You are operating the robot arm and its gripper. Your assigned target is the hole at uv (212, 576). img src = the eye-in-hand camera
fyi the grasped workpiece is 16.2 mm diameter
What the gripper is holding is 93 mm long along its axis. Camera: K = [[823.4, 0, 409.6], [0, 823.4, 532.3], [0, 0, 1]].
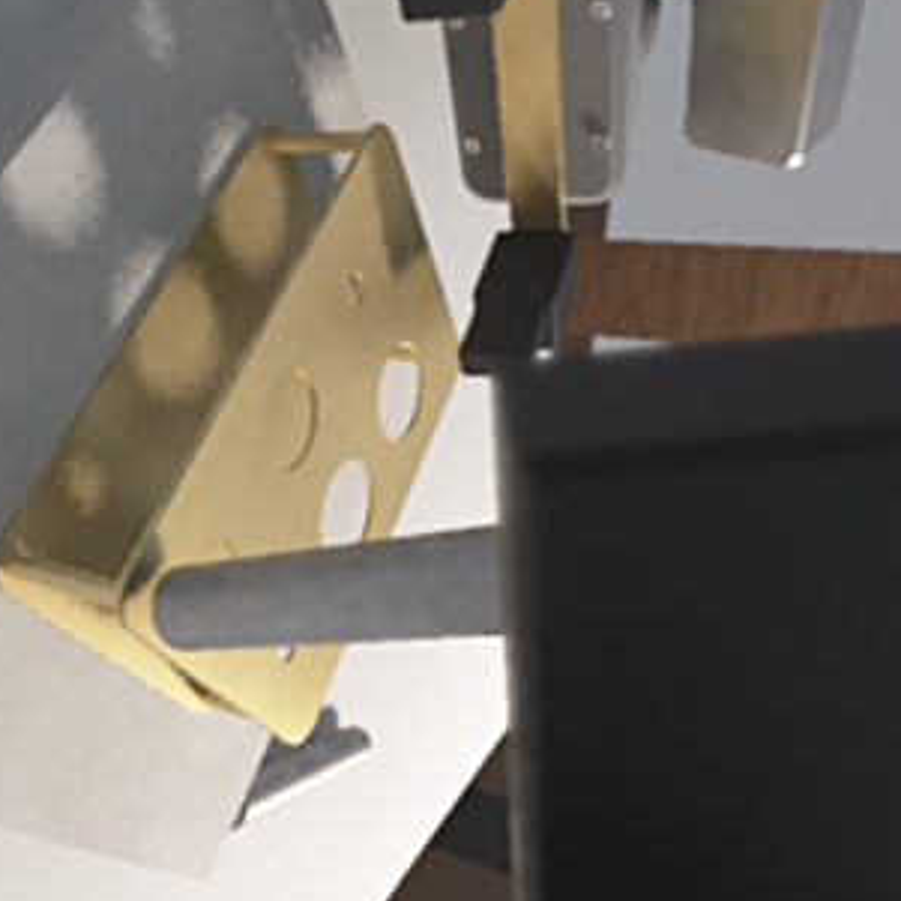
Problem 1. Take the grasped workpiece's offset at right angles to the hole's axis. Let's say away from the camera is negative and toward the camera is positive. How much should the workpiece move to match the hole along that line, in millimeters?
-13.2 mm

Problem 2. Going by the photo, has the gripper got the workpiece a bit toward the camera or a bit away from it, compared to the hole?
A bit toward the camera, 13.2 mm.

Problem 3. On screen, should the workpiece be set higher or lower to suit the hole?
higher

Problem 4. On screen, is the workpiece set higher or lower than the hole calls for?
lower

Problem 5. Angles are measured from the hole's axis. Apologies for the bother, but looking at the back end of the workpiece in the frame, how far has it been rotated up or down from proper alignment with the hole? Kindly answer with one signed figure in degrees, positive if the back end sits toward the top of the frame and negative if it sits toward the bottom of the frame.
+14.5°

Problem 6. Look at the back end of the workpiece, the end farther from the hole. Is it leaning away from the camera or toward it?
Toward it
